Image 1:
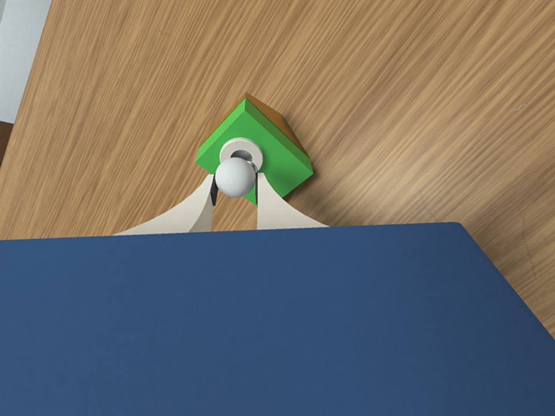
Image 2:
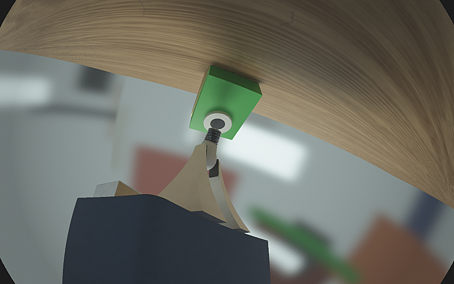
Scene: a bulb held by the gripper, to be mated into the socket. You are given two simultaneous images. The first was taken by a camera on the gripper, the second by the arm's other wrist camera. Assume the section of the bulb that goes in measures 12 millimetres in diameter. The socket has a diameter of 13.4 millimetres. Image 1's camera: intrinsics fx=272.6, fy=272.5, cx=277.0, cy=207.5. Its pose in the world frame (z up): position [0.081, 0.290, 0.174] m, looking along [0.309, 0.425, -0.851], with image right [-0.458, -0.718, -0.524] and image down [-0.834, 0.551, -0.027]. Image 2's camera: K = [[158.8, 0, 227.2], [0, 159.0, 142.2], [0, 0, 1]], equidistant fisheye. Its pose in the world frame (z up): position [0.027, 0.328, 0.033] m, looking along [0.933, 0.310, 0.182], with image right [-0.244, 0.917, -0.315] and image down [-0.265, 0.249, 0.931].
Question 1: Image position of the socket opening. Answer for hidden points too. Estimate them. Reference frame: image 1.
x=241, y=159

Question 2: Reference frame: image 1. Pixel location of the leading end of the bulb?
x=248, y=171

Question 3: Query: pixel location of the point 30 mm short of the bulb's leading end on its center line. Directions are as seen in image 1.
x=232, y=179

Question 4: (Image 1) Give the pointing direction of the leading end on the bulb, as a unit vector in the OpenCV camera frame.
[0.14, -0.25, 0.96]

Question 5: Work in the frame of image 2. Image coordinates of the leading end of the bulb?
x=215, y=130

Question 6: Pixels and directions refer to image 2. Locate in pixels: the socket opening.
x=217, y=124

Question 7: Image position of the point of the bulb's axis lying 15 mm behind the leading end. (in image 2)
x=208, y=147

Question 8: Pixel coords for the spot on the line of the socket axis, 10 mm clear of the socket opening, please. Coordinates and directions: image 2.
x=217, y=132

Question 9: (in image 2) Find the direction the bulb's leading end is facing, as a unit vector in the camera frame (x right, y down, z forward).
[0.32, -0.90, 0.30]

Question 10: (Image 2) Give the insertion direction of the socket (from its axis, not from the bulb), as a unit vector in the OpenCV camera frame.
[-0.01, -0.76, 0.64]

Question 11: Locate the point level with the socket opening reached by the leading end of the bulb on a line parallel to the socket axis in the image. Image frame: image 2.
x=215, y=120

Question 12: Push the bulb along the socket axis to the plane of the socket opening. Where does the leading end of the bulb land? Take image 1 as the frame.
x=248, y=159

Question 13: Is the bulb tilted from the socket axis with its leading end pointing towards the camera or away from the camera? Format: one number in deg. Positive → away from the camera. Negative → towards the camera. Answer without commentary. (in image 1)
+25.1

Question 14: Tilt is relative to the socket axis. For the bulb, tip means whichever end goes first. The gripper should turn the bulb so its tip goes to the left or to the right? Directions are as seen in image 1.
So the tip goes to the left.

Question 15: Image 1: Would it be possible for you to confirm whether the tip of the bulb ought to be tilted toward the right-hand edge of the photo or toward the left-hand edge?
It ought to be tilted toward the left-hand edge.

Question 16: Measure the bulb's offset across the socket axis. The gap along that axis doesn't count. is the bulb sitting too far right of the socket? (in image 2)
no

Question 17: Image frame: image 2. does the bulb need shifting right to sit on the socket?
yes
